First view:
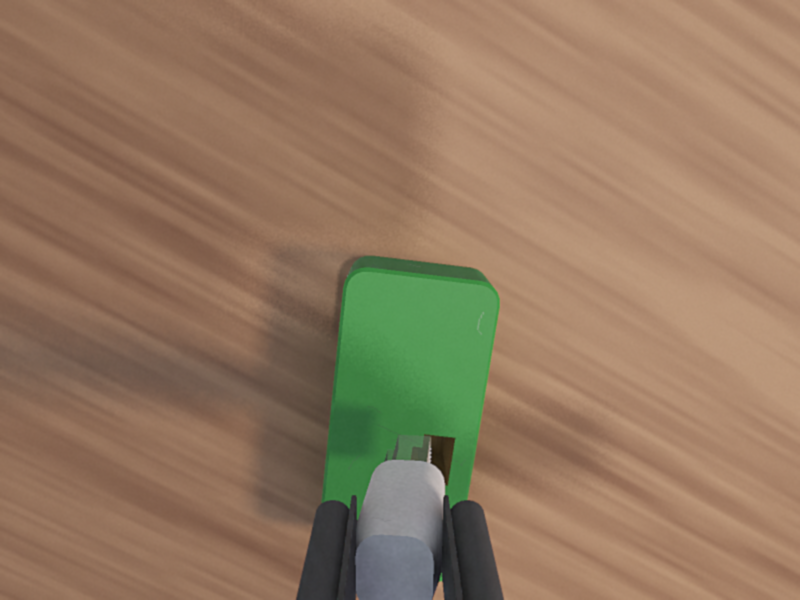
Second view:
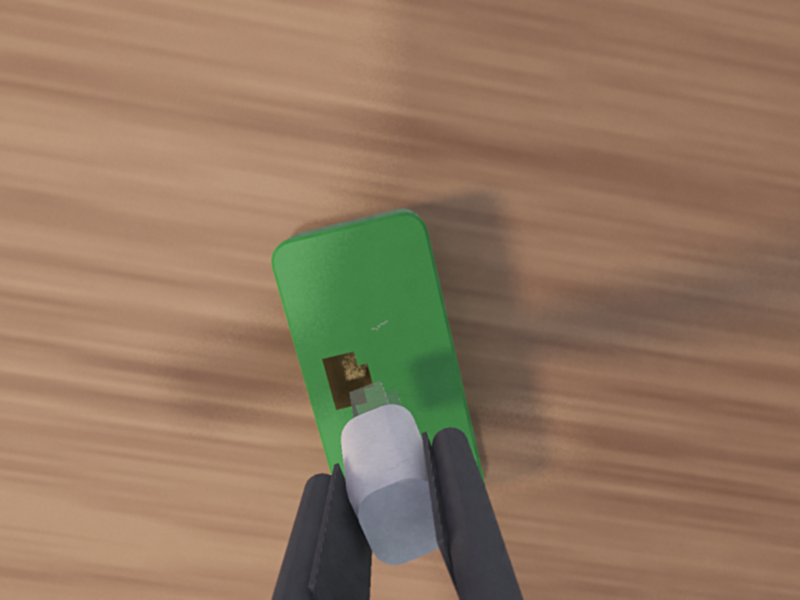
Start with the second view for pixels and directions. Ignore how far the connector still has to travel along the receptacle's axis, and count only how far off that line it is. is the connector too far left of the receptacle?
no
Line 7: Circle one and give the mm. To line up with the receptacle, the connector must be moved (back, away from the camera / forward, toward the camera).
Forward, toward the camera, 2 mm
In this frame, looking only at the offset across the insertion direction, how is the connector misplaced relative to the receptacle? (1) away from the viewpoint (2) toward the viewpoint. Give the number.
1
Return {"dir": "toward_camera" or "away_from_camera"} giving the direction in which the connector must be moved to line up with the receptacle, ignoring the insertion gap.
{"dir": "toward_camera"}
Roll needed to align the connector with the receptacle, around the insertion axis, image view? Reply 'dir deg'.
cw 7
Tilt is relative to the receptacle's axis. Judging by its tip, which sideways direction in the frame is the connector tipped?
Left
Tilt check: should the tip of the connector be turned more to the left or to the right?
right
